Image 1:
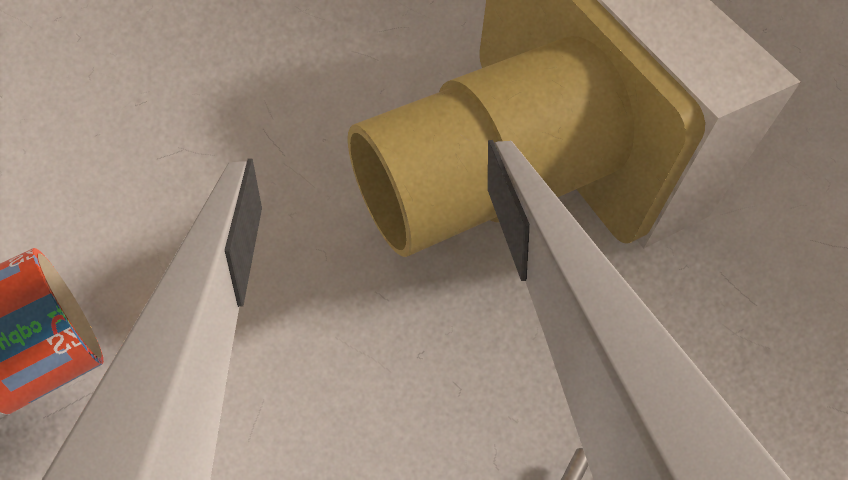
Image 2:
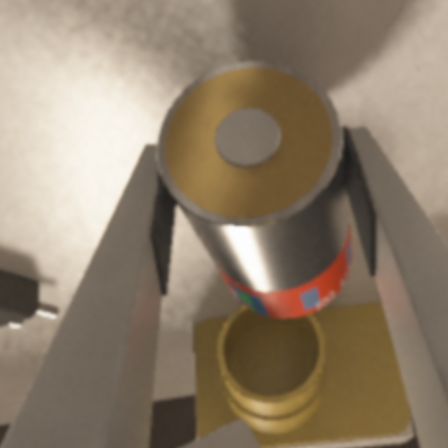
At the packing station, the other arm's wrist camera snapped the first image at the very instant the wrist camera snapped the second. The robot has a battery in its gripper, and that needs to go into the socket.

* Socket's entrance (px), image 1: (377, 192)
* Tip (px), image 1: (70, 305)
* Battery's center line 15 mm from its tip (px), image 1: (9, 336)
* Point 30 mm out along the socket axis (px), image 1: (273, 235)
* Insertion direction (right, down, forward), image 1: [0.88, -0.39, 0.27]
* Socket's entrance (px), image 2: (271, 348)
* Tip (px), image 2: (286, 254)
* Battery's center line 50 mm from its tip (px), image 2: (257, 167)
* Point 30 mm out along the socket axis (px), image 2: (269, 326)
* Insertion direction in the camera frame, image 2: [-0.03, 0.37, 0.93]
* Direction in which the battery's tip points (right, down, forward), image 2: [0.08, 0.36, 0.93]
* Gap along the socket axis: 81.7 mm
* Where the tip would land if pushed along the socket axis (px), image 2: (288, 334)
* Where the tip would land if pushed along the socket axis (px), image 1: (367, 185)

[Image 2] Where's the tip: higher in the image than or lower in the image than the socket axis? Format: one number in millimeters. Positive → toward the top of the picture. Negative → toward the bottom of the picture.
5.1

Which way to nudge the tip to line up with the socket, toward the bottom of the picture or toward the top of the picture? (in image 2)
Down

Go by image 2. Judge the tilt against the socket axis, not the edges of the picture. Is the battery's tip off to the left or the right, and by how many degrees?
The right, 6.1°

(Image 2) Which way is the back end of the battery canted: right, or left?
It's canted left.

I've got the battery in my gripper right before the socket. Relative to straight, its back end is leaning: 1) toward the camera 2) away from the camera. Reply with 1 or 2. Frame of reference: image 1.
1

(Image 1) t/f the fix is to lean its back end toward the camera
false
